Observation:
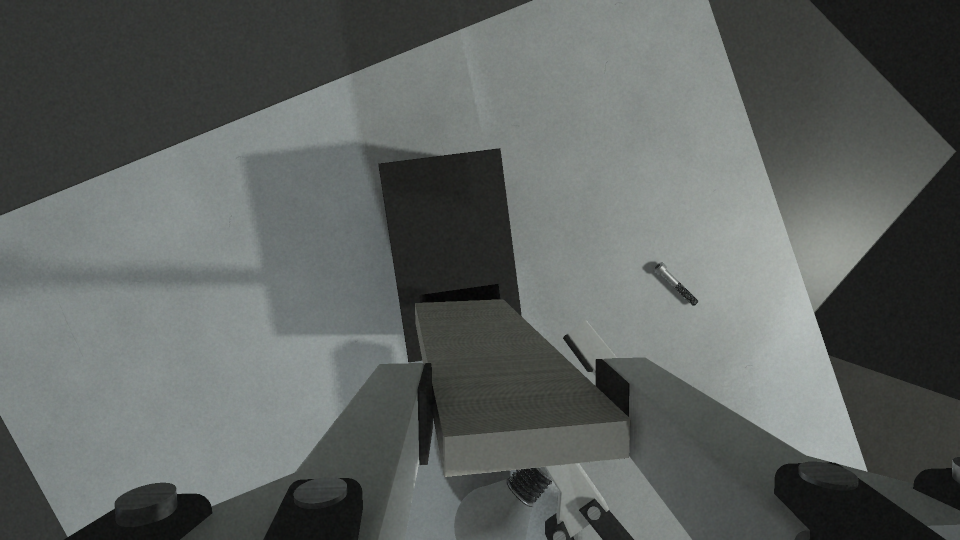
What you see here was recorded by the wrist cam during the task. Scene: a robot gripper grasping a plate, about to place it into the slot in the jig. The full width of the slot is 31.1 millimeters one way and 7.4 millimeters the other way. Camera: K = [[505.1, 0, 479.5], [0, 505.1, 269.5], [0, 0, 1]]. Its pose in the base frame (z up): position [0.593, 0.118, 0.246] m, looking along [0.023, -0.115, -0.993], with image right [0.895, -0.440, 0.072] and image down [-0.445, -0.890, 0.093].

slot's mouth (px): (460, 298)
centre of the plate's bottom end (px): (459, 310)
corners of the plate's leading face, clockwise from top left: (414, 302), (503, 299), (503, 318), (415, 322)
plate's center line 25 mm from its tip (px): (470, 329)
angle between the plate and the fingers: 9°

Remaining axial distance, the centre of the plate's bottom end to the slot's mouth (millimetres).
Unclear when looking along the axis: roughly 4 to 25 mm. A look from the side would help.
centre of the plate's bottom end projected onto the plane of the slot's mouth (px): (457, 300)

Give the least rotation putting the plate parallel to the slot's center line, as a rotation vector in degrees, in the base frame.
[-5, -4, 0]

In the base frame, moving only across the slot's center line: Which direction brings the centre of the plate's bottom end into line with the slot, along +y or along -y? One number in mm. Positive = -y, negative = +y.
-0.4

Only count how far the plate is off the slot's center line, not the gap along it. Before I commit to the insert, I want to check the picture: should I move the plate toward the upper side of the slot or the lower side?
Move it toward the upper side in the picture.

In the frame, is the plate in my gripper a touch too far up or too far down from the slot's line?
down

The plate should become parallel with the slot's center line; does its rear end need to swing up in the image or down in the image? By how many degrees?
3° up

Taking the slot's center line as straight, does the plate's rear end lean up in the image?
no

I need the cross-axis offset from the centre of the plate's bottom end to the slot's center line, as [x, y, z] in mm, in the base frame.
[1.2, 0.4, 0.0]

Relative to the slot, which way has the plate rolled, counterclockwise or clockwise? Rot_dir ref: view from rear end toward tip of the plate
clockwise

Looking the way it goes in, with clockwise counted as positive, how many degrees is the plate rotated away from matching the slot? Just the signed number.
+7
